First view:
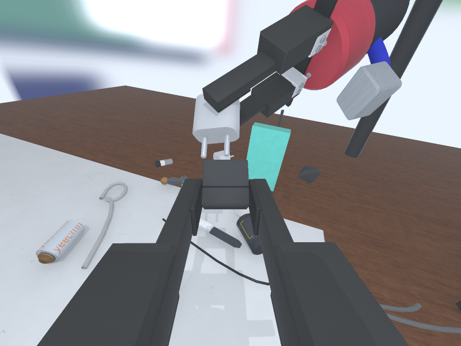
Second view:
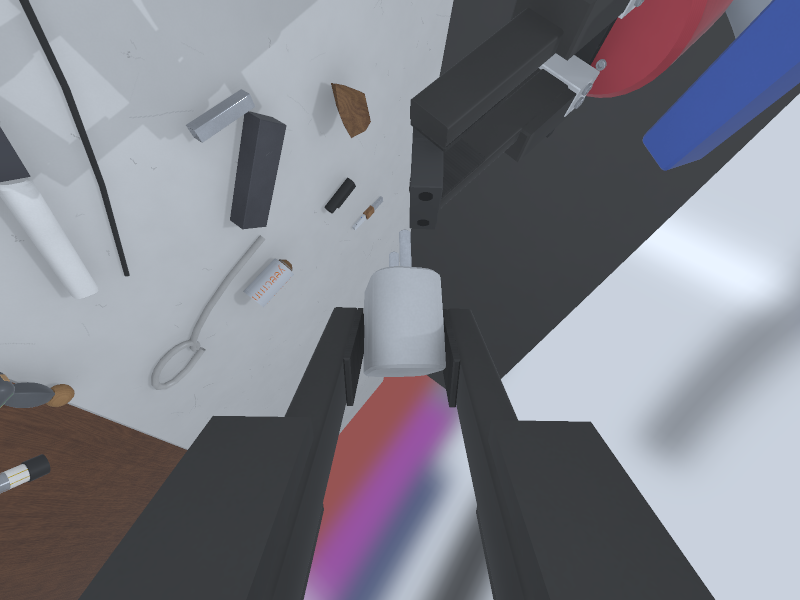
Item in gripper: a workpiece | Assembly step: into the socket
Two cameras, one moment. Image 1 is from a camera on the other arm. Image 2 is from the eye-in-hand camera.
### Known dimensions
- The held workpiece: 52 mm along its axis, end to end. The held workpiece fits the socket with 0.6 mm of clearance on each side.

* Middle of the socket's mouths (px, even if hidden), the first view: [225, 163]
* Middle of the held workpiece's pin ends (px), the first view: [214, 156]
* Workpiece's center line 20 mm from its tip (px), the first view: [216, 134]
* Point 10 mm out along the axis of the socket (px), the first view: [225, 150]
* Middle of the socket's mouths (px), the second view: [424, 210]
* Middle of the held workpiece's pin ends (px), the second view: [398, 243]
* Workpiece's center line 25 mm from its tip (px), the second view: [400, 301]
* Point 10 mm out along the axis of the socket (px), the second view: [423, 233]
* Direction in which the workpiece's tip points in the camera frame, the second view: [-0.02, -0.95, 0.31]
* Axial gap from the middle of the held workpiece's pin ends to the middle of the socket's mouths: 10.3 mm
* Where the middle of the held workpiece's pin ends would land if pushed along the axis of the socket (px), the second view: [400, 221]
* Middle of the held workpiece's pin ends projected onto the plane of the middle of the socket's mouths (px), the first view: [214, 168]
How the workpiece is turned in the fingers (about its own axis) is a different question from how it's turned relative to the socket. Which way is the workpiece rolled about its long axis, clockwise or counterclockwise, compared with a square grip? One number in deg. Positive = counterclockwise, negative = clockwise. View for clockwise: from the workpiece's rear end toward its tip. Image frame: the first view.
-14
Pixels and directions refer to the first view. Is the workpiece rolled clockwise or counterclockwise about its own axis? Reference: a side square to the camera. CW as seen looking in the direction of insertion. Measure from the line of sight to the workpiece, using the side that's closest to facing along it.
Clockwise
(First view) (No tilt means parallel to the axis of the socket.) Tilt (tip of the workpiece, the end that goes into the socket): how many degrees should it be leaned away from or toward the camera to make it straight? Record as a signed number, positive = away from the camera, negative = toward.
-4°
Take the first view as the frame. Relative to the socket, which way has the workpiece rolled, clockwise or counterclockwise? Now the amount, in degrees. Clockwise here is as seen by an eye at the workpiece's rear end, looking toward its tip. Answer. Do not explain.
15° clockwise
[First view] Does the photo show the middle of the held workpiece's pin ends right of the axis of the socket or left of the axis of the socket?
Left
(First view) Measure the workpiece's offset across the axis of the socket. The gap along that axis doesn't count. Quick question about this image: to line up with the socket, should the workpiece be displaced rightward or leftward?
It should be displaced rightward.
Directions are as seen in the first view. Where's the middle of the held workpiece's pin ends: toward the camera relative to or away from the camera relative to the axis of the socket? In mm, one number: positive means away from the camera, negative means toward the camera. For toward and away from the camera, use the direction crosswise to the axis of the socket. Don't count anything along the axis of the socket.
10.0
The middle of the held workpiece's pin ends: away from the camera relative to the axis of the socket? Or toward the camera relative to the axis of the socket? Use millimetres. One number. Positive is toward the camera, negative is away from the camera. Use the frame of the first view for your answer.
-10.0
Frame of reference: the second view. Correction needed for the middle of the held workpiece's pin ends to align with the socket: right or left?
Right
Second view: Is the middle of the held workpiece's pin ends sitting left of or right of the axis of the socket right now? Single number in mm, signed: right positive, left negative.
-9.6
